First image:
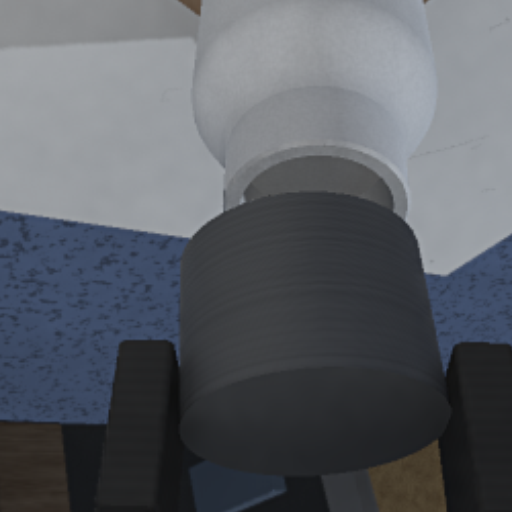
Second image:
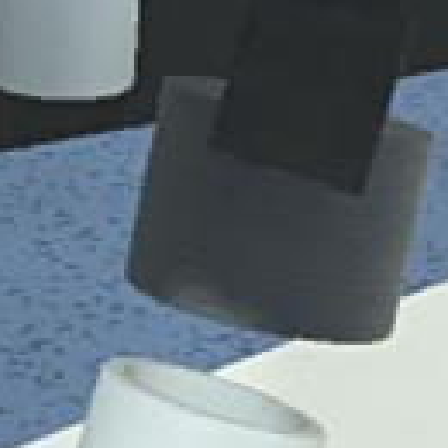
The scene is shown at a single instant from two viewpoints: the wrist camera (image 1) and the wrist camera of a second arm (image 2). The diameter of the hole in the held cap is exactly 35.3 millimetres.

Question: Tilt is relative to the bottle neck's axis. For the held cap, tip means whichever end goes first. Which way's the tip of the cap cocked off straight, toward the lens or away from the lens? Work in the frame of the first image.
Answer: Toward

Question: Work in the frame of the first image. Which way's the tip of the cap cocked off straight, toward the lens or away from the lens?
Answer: Toward

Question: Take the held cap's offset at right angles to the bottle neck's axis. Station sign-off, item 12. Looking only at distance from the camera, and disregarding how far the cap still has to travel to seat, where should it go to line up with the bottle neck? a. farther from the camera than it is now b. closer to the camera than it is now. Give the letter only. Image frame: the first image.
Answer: a
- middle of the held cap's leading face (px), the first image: (298, 265)
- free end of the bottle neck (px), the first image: (315, 211)
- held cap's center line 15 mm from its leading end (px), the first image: (305, 344)
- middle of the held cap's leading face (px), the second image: (257, 303)
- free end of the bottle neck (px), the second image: (216, 396)
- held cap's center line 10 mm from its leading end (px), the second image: (272, 235)
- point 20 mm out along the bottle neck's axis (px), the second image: (258, 261)
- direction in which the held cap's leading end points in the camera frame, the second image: [-0.21, 0.98, 0.04]
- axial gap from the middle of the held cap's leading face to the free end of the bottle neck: 13.9 mm
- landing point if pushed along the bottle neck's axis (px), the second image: (228, 396)
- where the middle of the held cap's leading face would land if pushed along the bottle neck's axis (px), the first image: (297, 205)
